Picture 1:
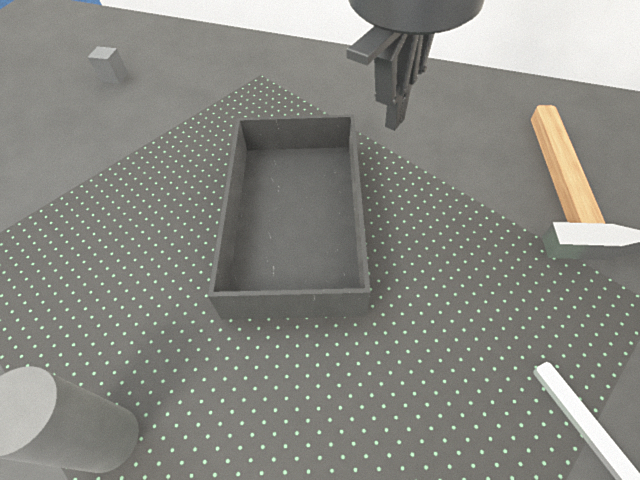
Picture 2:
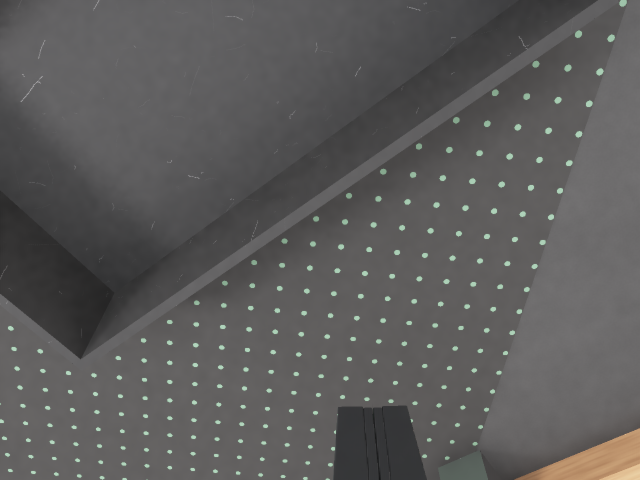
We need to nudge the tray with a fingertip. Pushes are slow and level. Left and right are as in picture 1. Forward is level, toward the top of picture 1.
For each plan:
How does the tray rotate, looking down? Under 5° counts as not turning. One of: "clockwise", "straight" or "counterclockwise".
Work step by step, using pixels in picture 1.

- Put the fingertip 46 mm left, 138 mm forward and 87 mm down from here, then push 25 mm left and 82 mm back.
Center of mass: (295, 211)
Path: (334, 105) to (312, 155)
The line of the push goes through the center of mass.
That leaves almost no lever to turn it.
Answer: straight
